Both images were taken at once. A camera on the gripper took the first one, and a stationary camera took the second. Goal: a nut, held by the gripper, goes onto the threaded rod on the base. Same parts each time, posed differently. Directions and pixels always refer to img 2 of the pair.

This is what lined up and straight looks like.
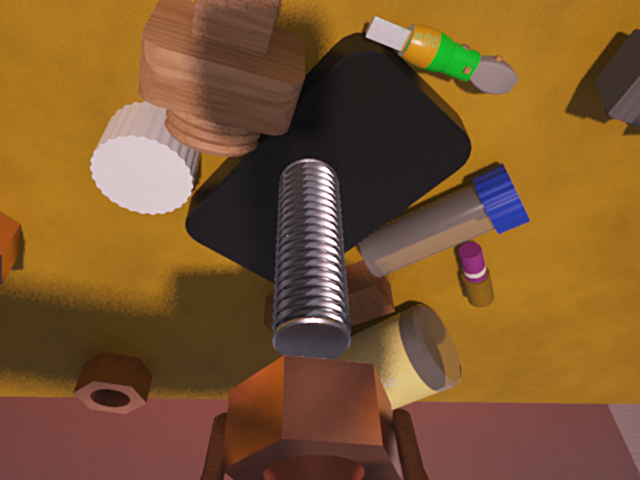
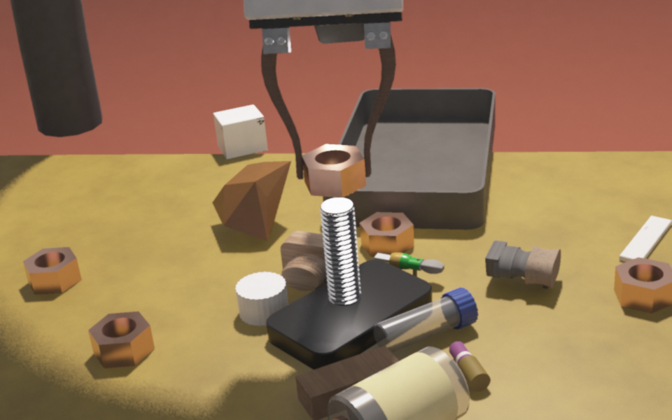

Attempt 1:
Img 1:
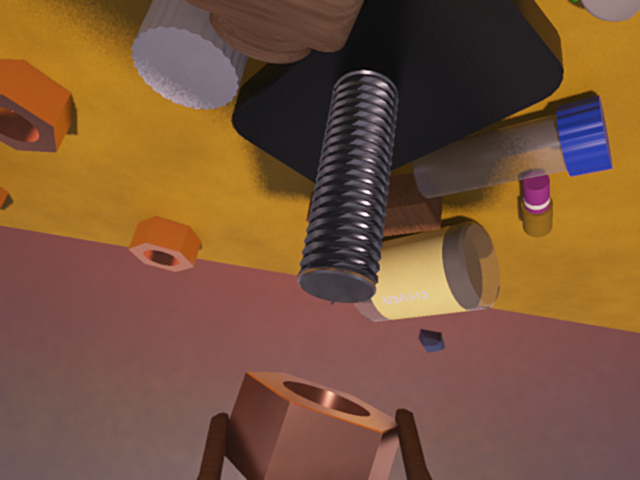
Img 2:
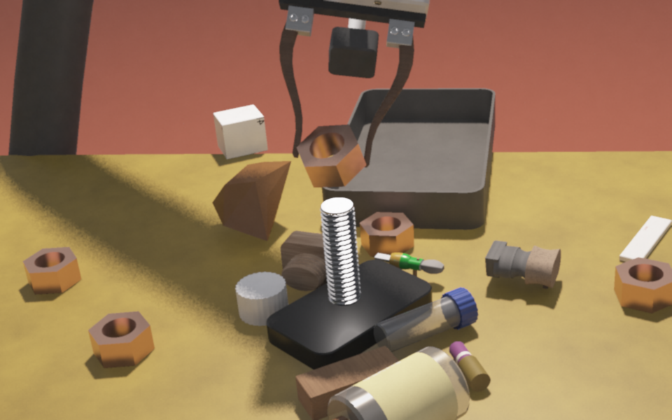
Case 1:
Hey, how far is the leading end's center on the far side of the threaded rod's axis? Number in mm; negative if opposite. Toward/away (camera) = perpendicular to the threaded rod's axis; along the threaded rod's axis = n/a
-1
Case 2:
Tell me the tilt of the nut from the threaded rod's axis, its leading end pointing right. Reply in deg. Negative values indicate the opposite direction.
13
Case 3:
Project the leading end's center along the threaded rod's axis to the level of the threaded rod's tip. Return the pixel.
(339, 206)
